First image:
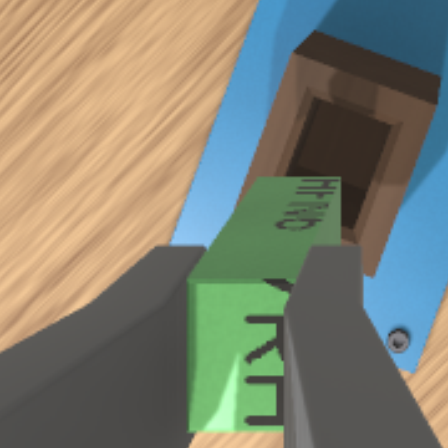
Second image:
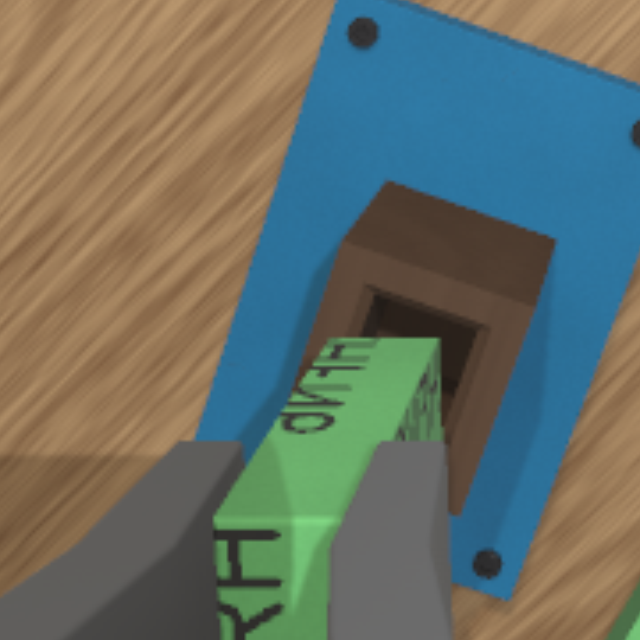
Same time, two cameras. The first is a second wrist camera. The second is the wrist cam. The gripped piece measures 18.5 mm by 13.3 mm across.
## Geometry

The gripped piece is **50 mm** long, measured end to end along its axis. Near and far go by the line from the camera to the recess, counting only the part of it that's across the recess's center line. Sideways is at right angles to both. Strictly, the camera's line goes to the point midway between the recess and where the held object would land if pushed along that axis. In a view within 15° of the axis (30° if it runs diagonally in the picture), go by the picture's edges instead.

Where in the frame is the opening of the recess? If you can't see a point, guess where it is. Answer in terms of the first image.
(332, 165)
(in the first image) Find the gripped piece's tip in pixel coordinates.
(300, 232)
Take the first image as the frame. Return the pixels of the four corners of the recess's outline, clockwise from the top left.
(312, 97), (391, 126), (352, 232), (273, 203)
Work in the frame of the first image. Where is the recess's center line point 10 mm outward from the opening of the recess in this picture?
(326, 179)
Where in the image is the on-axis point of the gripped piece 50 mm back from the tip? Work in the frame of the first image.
(241, 355)
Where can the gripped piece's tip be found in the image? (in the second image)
(387, 407)
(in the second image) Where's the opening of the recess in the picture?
(401, 381)
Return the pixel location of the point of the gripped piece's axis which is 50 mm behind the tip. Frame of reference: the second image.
(288, 609)
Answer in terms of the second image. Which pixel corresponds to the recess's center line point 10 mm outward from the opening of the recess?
(387, 409)
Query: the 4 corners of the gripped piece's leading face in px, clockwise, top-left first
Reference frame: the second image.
(334, 340), (435, 339), (440, 474), (340, 474)
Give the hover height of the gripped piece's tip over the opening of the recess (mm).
22.7 mm
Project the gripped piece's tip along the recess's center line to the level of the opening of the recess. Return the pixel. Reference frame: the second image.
(419, 343)
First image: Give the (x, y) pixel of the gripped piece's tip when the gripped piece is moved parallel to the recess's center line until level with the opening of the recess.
(318, 196)
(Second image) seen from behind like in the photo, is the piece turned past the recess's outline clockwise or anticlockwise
anticlockwise
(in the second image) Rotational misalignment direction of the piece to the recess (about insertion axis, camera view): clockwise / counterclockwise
counterclockwise
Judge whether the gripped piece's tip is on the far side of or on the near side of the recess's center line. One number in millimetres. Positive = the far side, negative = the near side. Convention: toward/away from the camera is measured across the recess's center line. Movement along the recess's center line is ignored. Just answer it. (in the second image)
-6.2
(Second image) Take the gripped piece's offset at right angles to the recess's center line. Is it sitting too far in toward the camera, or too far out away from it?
Too far in toward the camera
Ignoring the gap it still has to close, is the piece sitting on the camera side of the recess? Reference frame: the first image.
No
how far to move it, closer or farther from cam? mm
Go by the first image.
closer, 6.2 mm
